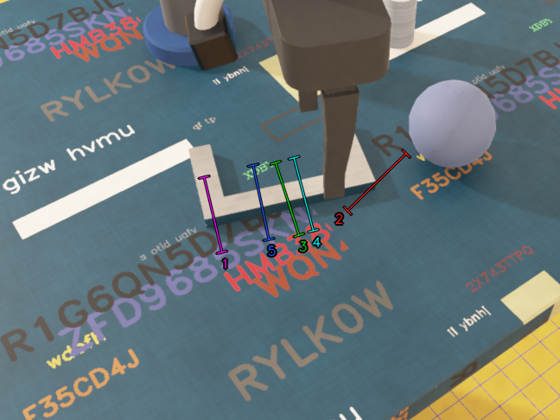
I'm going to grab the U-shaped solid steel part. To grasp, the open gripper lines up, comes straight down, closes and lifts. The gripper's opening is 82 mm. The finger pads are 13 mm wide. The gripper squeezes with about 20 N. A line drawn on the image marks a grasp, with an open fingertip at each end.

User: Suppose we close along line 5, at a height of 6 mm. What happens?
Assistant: It's held firmly, and lifts cleanly.
